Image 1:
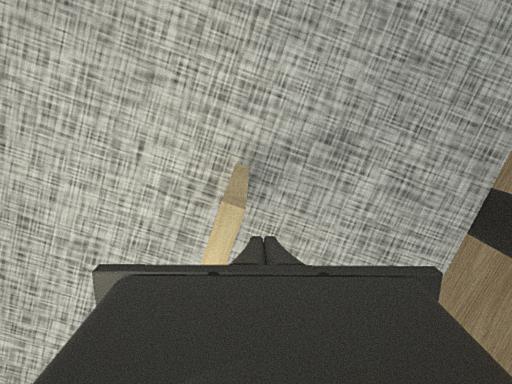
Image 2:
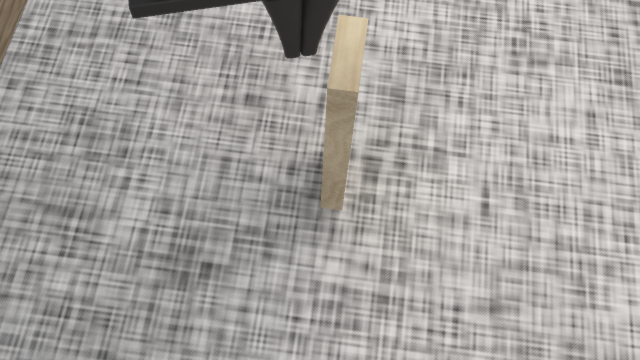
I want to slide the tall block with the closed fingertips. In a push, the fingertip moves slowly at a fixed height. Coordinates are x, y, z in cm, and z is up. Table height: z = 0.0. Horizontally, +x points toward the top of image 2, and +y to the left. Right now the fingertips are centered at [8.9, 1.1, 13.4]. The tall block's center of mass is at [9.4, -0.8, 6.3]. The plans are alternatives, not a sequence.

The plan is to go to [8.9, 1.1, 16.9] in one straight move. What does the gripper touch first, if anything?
Nothing

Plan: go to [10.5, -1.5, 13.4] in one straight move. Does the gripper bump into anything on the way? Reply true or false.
false

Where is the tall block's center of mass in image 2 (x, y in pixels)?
[340, 127]

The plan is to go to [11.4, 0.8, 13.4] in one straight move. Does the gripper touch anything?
No.
